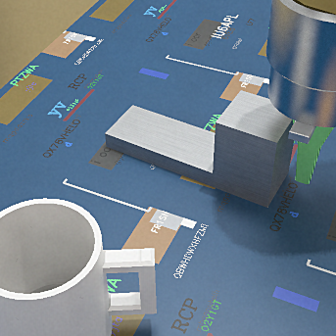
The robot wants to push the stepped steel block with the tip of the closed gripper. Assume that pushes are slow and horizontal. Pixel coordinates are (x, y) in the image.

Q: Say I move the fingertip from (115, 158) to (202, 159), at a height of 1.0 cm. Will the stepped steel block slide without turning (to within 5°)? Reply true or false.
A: false
